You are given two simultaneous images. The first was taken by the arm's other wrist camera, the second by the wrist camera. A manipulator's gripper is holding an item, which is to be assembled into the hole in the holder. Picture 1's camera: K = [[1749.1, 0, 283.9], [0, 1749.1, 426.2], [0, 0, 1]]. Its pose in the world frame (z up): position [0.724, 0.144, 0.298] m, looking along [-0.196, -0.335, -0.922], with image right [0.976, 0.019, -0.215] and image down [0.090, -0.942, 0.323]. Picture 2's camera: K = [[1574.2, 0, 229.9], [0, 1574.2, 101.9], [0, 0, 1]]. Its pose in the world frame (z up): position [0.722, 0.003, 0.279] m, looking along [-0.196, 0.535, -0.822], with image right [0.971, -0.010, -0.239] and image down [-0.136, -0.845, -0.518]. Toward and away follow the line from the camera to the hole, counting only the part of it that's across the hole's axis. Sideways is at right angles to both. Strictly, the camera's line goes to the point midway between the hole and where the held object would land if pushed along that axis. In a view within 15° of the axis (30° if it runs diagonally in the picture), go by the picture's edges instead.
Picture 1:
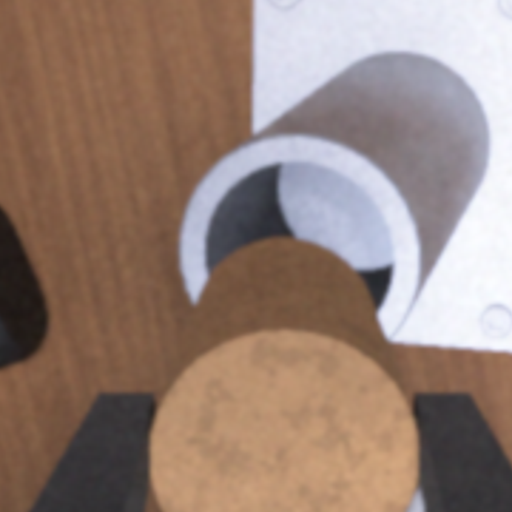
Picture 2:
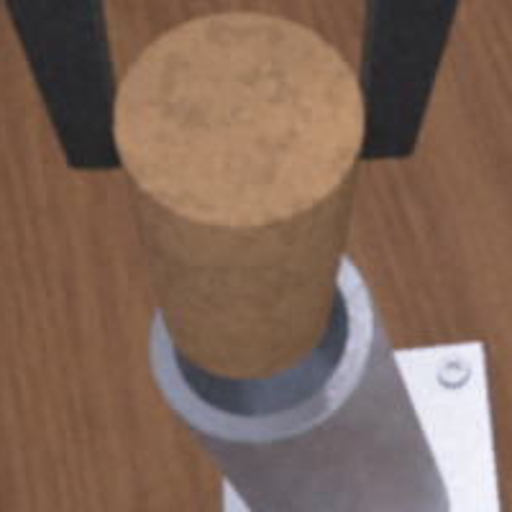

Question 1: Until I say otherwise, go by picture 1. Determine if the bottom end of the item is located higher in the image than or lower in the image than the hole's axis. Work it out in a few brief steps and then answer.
Tip at (284, 326), hole at (298, 257)
Gap along the axis ≈ 17.7 mm
Pushed straight in, it lands at (314, 288)
Its miss has a component of 29.3 px toward the bottom of the picture
Scale that way ≈ 7.74 px/mm
Offset = 29.3 / 7.74 = 3.8 mm
So: Lower
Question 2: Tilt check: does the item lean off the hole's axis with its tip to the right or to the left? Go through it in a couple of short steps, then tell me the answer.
Tip at (284, 326)
30 mm back along its center line: (284, 411)
If it were straight, that would be at (220, 406)
The difference has a component of 62.4 px to the right
At about 9.69 px/mm, that's 62.4 / 9.69 = 6.4 mm
Its tail end leans asin(6.4 / 30) = 12° that way, so its tip points to the left
So: Left
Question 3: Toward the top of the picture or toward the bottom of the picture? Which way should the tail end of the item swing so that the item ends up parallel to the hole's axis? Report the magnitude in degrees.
Up, 1 degree
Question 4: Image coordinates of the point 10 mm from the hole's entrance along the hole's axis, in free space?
(281, 277)
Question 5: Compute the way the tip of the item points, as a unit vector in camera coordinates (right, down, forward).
[0.00, -0.34, 0.94]
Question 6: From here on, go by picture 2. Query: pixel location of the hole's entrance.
(260, 330)
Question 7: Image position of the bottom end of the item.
(245, 299)
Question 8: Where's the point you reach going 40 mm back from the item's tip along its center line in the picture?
(239, 133)
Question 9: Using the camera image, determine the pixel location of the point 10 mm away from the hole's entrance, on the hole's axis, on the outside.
(242, 299)
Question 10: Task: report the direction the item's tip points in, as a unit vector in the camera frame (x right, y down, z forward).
[0.02, 0.53, 0.85]
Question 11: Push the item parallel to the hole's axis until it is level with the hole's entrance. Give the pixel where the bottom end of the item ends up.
(276, 354)
